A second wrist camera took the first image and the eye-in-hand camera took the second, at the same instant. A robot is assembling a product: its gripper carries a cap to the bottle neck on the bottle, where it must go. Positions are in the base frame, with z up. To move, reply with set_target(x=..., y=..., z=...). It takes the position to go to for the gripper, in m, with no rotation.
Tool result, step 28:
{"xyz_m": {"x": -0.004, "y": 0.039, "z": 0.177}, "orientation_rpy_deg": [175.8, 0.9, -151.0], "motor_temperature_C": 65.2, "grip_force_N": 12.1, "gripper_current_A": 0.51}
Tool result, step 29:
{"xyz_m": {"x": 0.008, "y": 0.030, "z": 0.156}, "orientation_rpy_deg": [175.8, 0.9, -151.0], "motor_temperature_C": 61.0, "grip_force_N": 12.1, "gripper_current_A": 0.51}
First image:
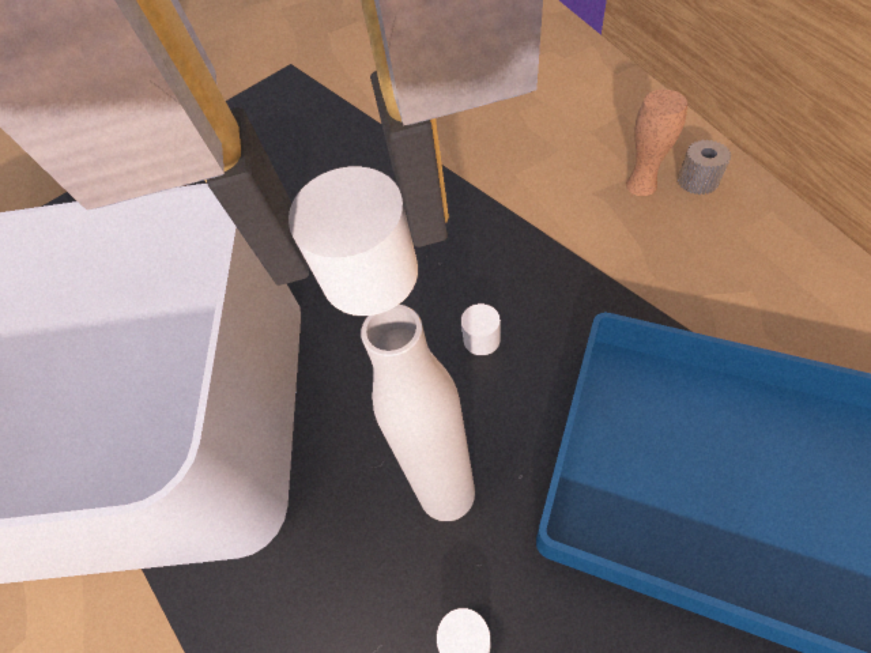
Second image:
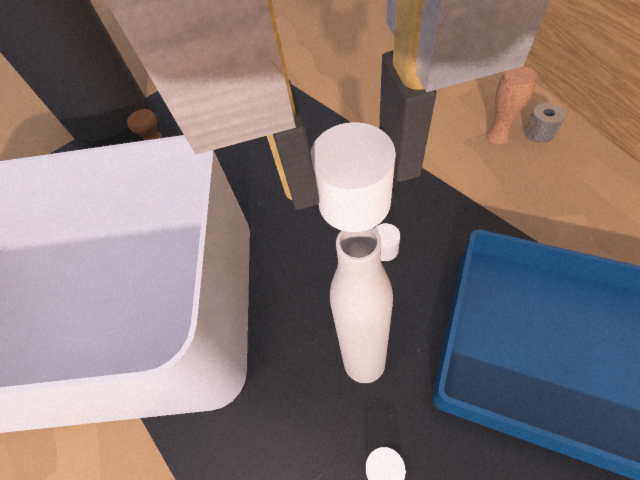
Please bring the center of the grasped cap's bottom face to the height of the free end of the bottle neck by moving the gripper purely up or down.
set_target(x=0.008, y=0.030, z=0.137)

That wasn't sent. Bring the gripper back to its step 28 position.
set_target(x=-0.004, y=0.039, z=0.177)
